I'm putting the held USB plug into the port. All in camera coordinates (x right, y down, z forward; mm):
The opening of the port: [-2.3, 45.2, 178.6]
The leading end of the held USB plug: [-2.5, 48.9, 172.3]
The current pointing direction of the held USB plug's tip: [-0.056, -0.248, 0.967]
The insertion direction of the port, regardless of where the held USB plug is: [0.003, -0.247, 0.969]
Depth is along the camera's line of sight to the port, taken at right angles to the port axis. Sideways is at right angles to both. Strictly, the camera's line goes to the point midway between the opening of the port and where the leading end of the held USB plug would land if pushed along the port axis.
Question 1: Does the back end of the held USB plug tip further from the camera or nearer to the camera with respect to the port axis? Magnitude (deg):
0°
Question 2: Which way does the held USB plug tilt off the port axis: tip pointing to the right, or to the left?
Left
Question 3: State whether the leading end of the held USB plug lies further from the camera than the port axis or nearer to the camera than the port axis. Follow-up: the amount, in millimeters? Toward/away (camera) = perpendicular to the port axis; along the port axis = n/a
2.1 mm further
